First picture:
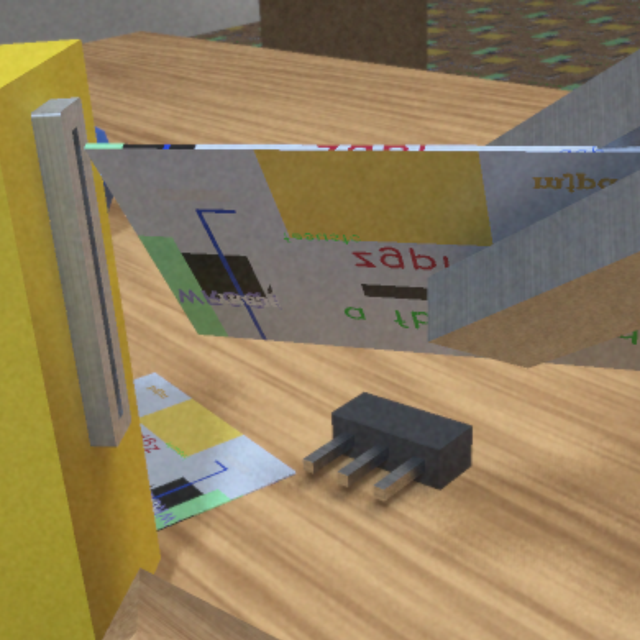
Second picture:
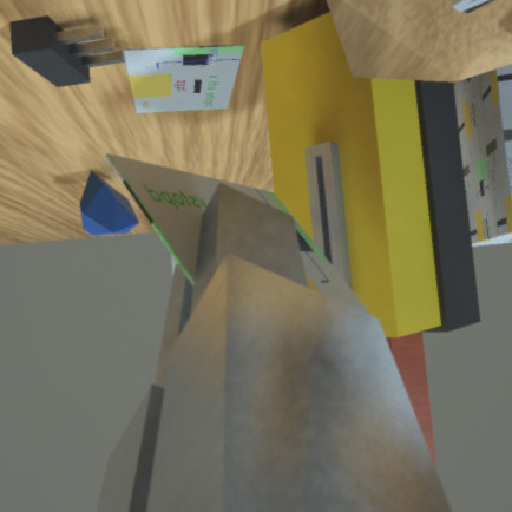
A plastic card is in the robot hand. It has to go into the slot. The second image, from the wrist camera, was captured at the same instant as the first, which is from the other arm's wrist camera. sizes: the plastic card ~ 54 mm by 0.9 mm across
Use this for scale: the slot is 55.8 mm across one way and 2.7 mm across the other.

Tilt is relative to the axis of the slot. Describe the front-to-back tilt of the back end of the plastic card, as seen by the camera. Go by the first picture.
Leaning toward the camera
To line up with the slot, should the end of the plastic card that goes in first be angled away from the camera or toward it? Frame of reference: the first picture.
toward
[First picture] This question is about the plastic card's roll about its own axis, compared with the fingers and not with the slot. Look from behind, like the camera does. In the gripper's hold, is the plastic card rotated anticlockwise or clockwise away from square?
It's rotated clockwise by 12 degrees.
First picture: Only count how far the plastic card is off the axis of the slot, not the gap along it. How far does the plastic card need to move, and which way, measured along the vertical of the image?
5.4 mm toward the bottom
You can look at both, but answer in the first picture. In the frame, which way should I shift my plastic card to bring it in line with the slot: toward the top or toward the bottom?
bottom
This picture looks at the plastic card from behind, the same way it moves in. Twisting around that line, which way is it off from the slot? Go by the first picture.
Counterclockwise.
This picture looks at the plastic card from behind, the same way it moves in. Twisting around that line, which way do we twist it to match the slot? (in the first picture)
Clockwise.
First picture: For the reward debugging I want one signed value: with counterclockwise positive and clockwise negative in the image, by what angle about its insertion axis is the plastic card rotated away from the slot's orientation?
34°
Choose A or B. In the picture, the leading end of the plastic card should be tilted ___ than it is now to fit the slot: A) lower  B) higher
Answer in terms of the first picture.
A
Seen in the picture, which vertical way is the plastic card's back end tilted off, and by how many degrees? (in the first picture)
Down, 4°
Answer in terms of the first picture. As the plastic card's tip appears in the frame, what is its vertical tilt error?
Tip tilted up
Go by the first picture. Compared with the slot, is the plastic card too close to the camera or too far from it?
Too close
